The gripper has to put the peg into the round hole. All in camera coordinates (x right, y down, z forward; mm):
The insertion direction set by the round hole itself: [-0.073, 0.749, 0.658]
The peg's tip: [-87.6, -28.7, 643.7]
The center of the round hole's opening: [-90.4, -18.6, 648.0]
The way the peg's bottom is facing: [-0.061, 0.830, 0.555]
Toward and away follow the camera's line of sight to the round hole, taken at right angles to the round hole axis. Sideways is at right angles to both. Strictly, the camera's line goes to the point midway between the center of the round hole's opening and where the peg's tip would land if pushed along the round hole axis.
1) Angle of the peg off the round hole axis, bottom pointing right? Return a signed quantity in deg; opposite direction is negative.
0

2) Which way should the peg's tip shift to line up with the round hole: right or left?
Left

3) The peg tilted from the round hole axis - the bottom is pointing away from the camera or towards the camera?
Towards

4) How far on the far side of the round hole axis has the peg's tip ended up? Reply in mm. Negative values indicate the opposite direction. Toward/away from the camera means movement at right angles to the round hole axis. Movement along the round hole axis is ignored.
3.2
